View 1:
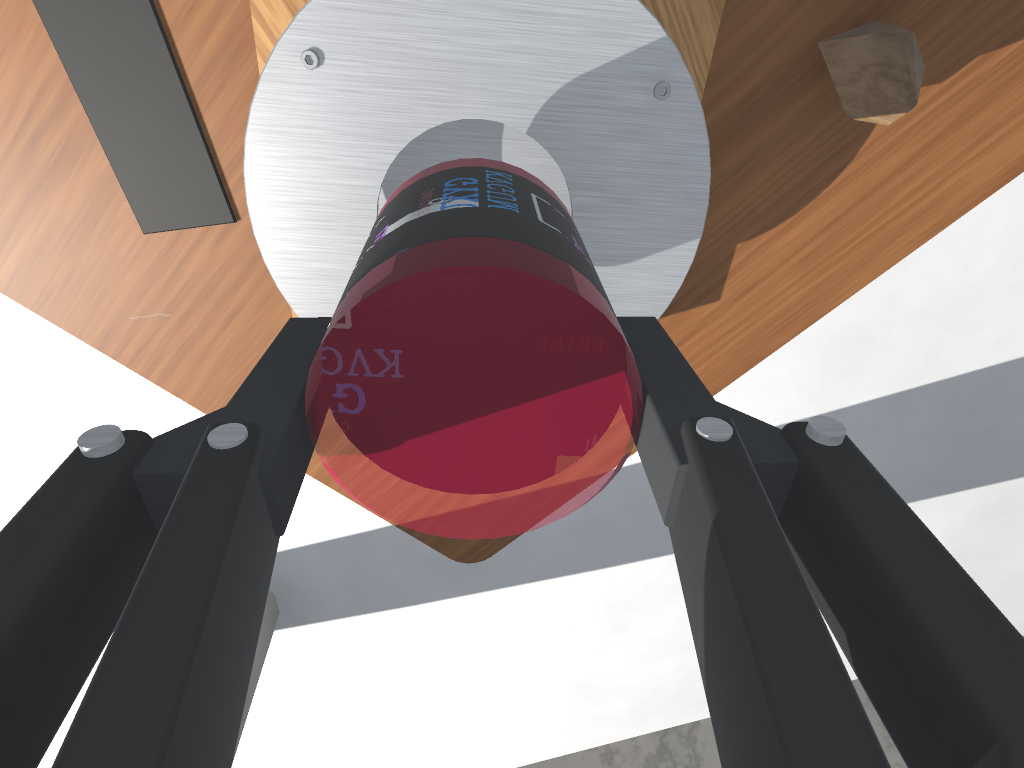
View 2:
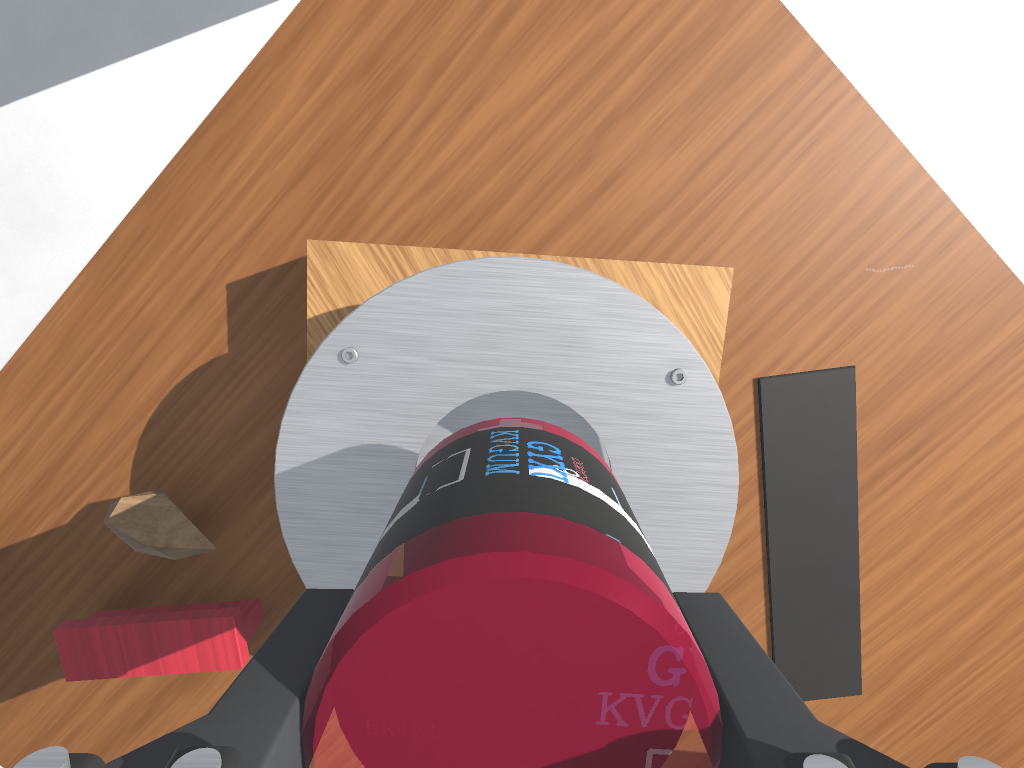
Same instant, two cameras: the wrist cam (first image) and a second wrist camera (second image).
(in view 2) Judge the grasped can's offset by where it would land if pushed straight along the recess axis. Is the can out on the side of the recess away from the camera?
No
